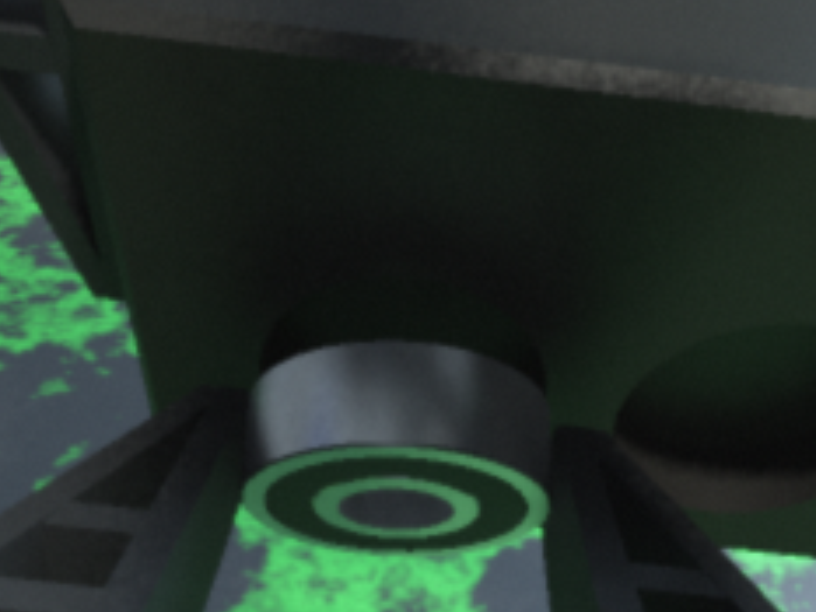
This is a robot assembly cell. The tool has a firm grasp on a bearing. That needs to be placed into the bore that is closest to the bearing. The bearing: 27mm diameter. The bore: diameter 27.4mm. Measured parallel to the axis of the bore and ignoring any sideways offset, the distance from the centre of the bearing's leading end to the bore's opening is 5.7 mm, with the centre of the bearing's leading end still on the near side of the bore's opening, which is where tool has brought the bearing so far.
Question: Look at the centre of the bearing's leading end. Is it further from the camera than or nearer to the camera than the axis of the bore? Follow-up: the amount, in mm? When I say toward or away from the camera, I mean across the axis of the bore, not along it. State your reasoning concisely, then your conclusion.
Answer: Leading end at (399, 419), bore at (402, 389)
Gap along the axis ≈ 5.7 mm
Pushed straight in, it lands at (404, 374)
Its miss has a component of 15.0 px nearer to the camera
Scale that way ≈ 7.31 px/mm
Offset = 15.0 / 7.31 = 2.1 mm
Final answer: 2.1 mm nearer

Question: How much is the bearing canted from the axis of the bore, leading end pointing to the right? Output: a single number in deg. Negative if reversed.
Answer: -4

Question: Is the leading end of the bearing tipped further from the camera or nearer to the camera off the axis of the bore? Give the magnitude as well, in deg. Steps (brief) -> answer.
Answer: If it were straight, the bearing would be seen about 49° from end-on
It's seen about 64° from end-on
Its tail end leans 64 - 49 = 15° further from the camera, so its leading end points nearer to the camera
Final answer: 15° nearer

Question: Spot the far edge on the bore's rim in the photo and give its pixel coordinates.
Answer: (392, 476)

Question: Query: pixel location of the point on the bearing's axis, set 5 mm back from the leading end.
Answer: (397, 470)

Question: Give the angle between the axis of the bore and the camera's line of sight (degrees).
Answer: 47

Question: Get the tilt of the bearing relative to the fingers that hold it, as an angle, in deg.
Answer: 37

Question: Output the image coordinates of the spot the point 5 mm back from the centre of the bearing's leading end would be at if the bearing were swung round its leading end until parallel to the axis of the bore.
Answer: (394, 462)
